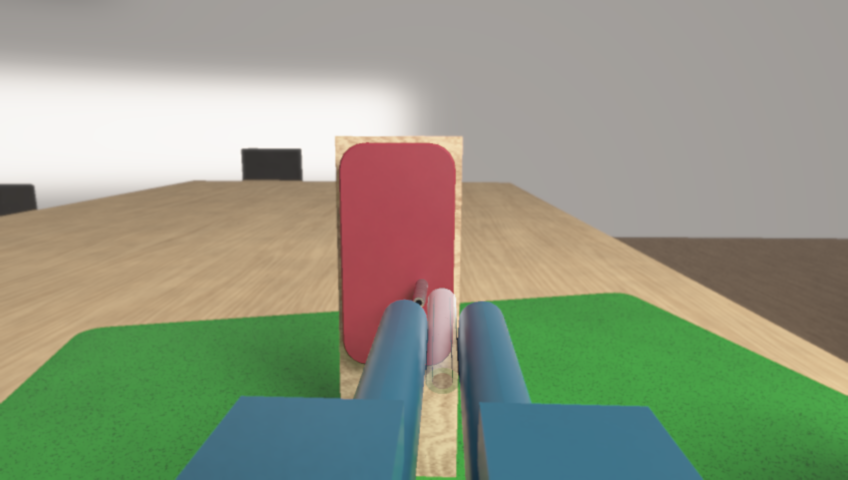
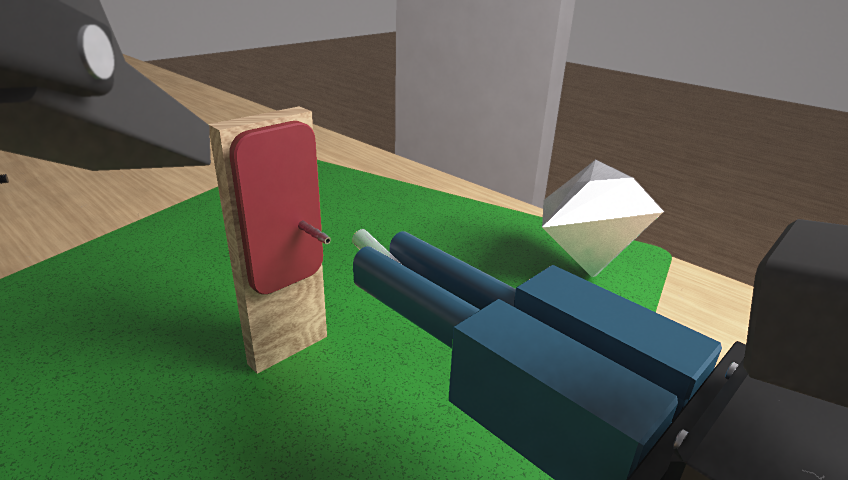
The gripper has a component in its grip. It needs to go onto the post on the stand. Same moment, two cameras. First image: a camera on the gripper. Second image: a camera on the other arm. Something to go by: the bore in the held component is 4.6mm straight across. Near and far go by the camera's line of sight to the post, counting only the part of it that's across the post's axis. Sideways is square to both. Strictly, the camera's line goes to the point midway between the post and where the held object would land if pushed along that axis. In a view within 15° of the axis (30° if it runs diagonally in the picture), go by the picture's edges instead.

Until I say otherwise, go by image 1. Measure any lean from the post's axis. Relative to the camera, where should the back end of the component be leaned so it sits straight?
Toward the camera
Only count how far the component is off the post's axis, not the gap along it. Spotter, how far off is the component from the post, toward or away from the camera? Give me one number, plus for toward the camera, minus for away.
+5.6 mm
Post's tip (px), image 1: (418, 302)
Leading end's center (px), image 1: (441, 299)
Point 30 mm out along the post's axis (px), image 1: (412, 340)
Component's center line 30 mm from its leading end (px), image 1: (442, 375)
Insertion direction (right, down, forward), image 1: [0.04, -0.19, 0.98]
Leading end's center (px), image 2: (358, 236)
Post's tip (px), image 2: (327, 240)
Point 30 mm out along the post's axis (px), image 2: (372, 268)
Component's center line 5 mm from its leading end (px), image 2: (366, 243)
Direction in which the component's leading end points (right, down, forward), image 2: [-0.68, -0.59, 0.43]
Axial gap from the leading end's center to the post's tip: 12.6 mm
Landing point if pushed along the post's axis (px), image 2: (340, 225)
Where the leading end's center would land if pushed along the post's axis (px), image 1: (442, 286)
